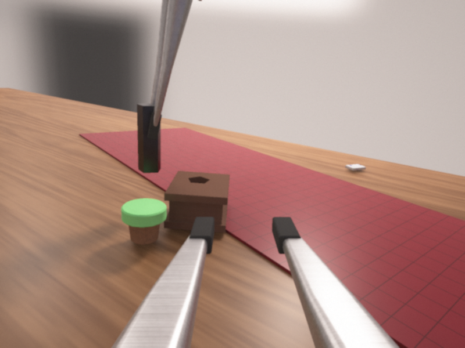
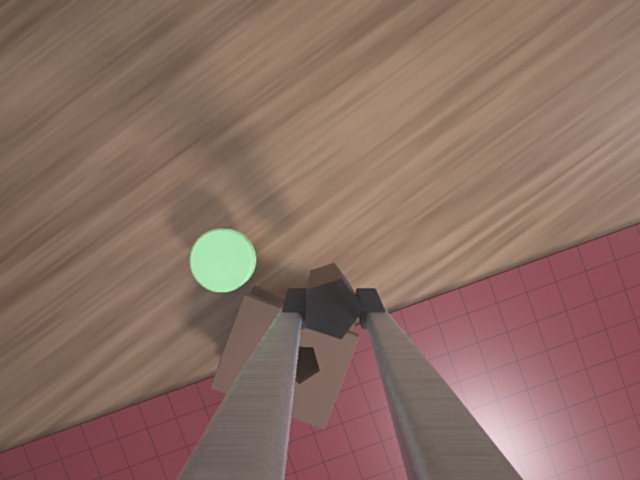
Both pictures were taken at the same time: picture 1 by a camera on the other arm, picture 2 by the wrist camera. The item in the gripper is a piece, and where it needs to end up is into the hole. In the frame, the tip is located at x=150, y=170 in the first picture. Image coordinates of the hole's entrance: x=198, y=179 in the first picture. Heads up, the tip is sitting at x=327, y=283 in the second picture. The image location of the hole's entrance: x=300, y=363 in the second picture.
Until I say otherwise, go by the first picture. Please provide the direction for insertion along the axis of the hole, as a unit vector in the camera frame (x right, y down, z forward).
[-0.07, 0.95, 0.30]

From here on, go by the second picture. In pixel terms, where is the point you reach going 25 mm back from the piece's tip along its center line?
x=329, y=291

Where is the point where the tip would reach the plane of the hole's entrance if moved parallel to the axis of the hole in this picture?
x=327, y=281

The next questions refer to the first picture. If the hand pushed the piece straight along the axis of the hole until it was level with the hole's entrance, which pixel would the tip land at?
x=150, y=176

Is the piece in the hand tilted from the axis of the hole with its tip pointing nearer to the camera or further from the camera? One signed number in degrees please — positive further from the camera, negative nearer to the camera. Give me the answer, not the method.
0

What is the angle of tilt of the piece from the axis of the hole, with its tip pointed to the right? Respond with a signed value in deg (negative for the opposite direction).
0

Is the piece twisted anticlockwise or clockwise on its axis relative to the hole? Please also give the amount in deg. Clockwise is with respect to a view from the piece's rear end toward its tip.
20 deg anticlockwise
